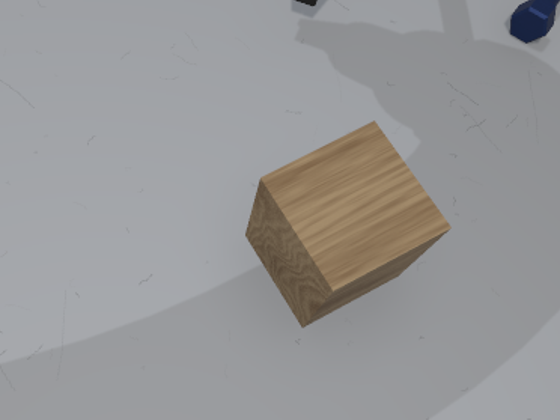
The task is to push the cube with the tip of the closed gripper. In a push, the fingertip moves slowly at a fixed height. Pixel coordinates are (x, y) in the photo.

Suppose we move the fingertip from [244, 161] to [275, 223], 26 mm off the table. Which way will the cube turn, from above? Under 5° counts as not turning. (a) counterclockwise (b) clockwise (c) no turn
a
